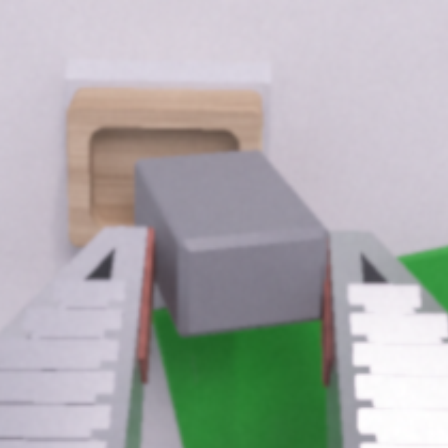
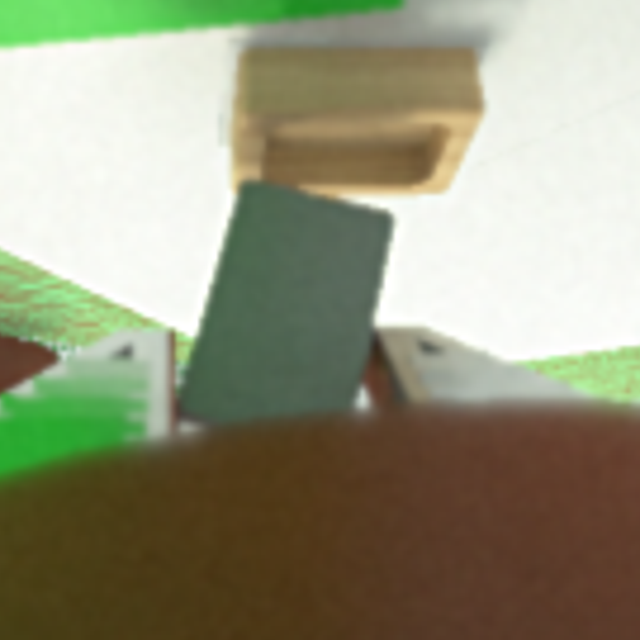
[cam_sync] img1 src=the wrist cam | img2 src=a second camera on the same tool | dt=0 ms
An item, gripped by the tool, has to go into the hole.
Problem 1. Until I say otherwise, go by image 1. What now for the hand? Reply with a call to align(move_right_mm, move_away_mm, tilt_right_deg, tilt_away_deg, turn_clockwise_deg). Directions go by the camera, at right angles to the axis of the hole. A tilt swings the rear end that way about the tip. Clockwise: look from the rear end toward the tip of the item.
align(-4.2, 1.2, -16, 3, 0)
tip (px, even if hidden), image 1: (197, 193)
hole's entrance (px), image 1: (164, 179)
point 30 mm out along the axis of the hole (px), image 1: (144, 292)
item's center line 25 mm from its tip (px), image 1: (255, 284)
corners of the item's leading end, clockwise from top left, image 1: (139, 163), (254, 153), (252, 222), (140, 233)
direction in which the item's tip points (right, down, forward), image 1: [-0.28, -0.26, 0.92]
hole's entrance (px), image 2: (353, 157)
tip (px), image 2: (314, 212)
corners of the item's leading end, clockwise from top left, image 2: (249, 176), (389, 209), (374, 245), (244, 214)
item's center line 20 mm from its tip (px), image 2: (267, 401)
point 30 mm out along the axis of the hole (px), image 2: (377, 447)
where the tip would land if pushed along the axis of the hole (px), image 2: (310, 161)
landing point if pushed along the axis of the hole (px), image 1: (199, 175)

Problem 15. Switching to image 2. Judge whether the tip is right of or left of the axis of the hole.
left

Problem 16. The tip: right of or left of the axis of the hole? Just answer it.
left

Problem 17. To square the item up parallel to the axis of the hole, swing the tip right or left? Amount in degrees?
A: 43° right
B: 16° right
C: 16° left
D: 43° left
C
